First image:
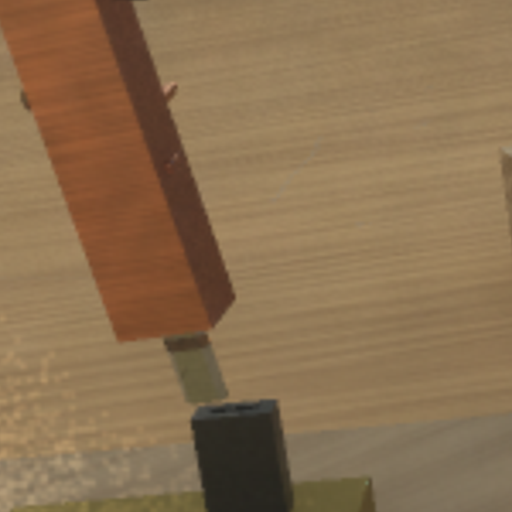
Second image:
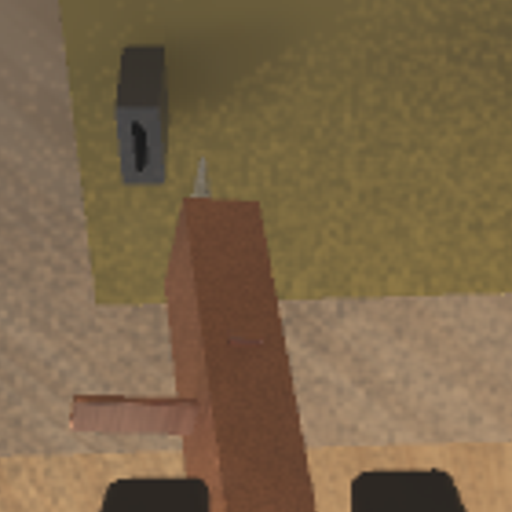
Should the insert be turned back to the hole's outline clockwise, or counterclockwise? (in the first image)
counterclockwise
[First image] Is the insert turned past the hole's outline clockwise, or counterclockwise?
clockwise
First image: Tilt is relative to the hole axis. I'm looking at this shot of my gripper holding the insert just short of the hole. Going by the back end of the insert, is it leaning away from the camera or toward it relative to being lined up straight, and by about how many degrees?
Toward the camera, 4°
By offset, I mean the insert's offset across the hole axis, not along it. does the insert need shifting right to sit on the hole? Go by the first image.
yes
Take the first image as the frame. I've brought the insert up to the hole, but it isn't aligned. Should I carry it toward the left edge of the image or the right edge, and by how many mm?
The right edge, 2.3 mm
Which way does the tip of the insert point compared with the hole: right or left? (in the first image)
Right
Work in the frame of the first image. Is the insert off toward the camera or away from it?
toward
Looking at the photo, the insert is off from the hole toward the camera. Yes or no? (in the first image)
Yes
